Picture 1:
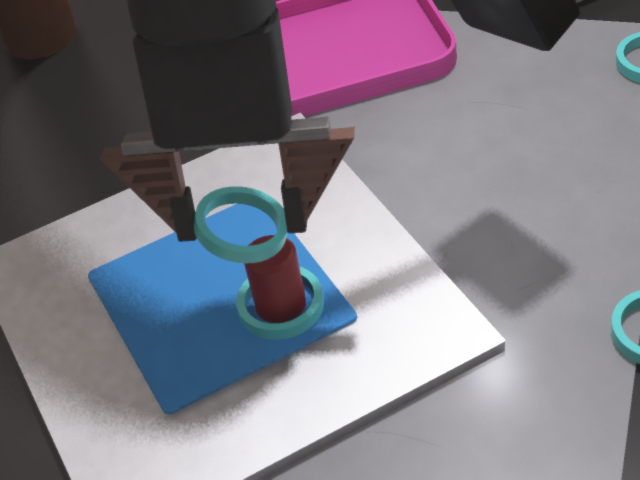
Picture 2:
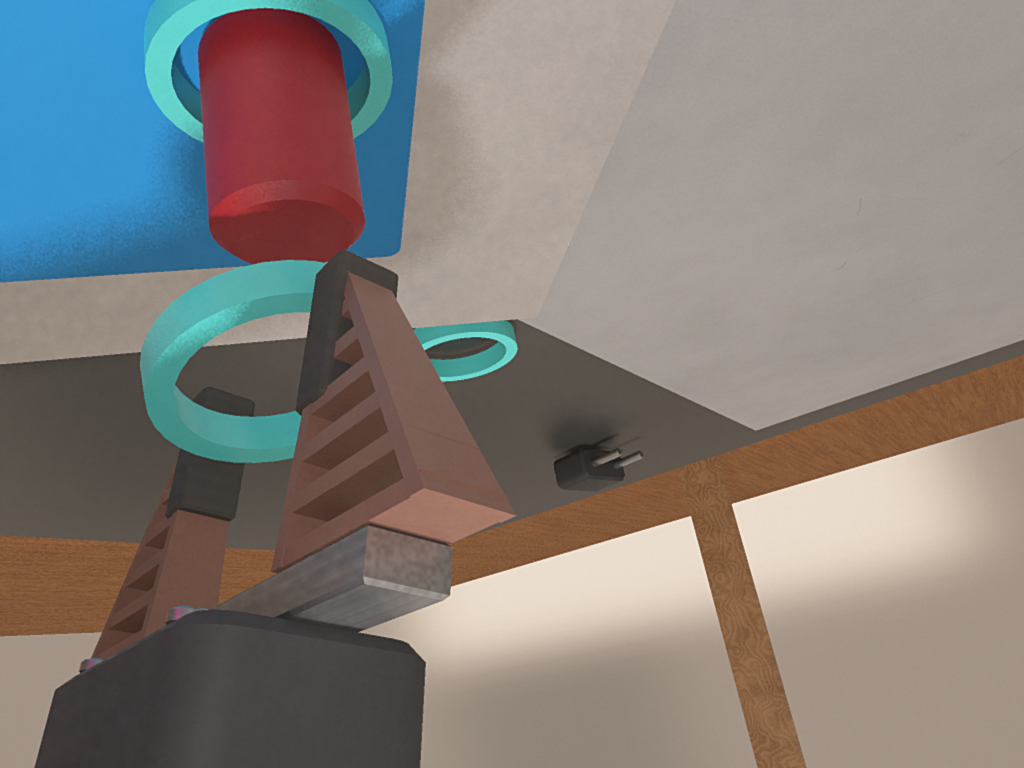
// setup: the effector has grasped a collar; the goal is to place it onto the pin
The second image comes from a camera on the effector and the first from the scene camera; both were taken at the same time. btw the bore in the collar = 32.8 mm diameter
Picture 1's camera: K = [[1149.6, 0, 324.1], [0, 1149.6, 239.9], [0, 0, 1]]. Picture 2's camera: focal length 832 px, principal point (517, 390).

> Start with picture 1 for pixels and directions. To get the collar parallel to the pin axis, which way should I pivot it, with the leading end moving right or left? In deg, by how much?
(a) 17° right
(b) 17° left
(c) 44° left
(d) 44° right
a

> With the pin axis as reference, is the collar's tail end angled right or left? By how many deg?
17° right

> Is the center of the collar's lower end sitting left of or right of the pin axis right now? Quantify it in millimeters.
10.0 mm left

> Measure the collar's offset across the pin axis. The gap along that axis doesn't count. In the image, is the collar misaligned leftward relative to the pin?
Yes
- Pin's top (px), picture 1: (268, 251)
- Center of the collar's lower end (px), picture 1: (240, 229)
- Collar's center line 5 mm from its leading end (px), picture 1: (241, 221)
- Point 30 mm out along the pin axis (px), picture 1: (257, 202)
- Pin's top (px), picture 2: (290, 236)
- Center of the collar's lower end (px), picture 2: (277, 353)
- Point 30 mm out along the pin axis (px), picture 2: (308, 412)
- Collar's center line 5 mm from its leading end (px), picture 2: (283, 376)
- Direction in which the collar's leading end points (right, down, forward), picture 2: [-0.35, -0.76, 0.54]
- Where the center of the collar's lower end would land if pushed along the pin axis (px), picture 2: (269, 268)
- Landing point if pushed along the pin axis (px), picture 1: (246, 254)
